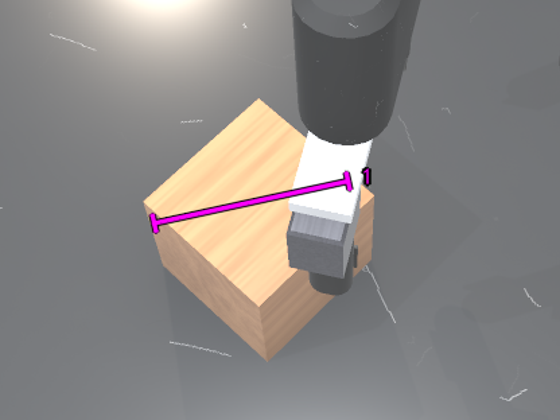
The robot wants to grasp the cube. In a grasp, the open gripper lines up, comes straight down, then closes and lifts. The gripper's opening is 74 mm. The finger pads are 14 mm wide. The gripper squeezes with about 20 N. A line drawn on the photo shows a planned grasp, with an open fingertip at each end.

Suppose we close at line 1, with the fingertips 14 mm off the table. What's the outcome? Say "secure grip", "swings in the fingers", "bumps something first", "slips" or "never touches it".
slips
